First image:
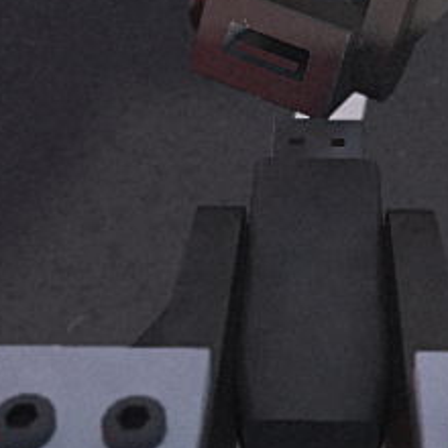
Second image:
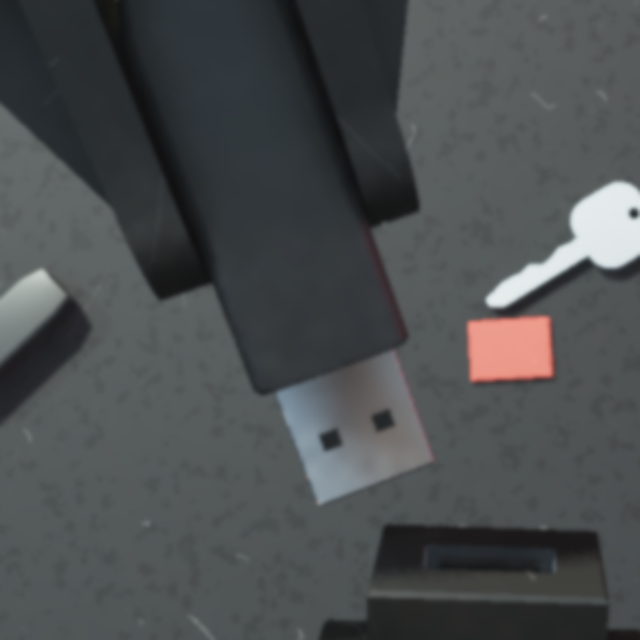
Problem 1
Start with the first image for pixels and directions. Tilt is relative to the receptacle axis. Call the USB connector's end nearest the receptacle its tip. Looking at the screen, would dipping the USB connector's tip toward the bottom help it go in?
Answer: Yes
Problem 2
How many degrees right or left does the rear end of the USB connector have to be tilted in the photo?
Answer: 17° left.
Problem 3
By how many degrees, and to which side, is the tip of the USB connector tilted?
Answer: 17° to the left
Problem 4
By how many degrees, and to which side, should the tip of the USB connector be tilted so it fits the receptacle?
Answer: 17° to the right
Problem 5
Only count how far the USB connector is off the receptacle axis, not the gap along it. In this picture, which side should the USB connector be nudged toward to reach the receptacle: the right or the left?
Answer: It should be nudged toward the left.
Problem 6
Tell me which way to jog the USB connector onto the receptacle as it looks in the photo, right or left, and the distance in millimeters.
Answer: Left, 9.3 millimeters
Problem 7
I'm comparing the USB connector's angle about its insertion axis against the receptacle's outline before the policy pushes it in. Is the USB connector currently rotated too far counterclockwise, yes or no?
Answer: Yes.
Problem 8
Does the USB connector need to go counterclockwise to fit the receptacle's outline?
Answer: No
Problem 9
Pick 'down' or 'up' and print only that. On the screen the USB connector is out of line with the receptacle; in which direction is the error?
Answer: down
